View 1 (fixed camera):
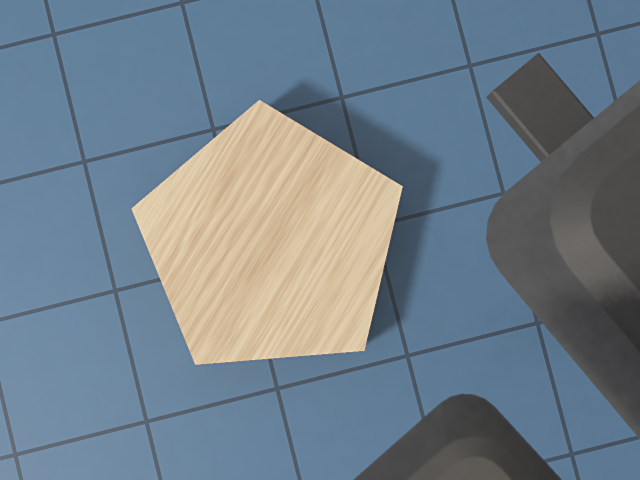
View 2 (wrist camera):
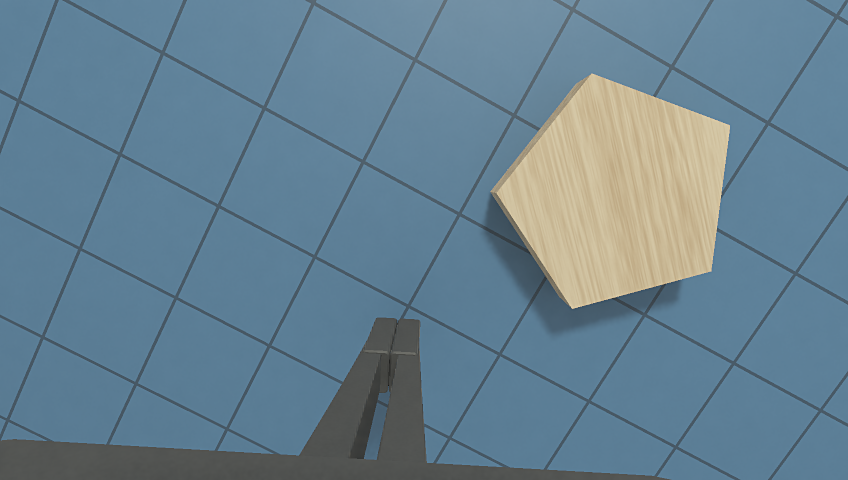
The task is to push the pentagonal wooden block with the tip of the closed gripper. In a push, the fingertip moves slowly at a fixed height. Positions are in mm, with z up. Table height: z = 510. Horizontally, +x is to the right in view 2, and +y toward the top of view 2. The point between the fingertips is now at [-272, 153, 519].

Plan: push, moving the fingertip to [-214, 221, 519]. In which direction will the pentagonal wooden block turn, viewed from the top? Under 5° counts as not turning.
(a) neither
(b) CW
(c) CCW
b
